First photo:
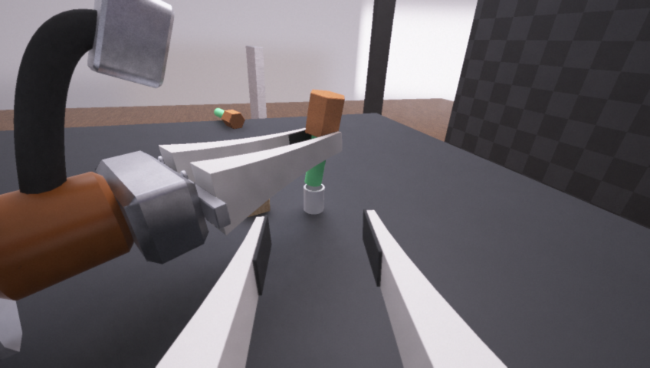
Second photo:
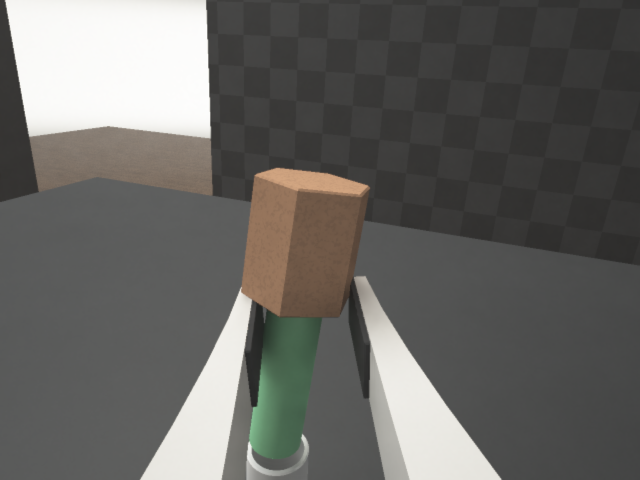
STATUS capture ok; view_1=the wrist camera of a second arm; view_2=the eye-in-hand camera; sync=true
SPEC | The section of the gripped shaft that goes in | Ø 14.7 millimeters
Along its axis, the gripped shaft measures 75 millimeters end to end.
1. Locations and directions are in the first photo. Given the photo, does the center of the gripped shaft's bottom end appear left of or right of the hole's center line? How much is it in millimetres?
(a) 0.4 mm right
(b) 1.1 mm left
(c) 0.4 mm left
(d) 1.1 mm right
b

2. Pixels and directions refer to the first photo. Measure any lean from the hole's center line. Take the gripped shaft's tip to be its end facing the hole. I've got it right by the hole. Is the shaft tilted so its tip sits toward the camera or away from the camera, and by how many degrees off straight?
Tip away from the camera, 2°

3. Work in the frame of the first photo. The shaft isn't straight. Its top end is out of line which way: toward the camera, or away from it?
toward

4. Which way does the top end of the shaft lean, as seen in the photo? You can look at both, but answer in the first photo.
Right

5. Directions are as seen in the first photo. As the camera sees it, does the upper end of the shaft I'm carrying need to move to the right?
No
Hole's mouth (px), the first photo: [314, 186]
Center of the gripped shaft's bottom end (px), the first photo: [313, 182]
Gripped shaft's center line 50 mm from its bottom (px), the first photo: [322, 126]
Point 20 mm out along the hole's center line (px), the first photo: [314, 165]
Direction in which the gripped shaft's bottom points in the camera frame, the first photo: [-0.18, 0.87, 0.45]
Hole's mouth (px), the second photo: [278, 447]
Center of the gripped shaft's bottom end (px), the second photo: [275, 438]
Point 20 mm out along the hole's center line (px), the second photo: [279, 392]
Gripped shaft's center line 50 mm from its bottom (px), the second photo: [300, 277]
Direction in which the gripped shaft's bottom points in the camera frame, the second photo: [-0.16, 0.95, 0.26]
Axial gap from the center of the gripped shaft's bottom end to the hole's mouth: 4.0 mm
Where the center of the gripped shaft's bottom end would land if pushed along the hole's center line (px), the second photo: [274, 449]
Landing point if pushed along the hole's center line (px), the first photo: [313, 186]
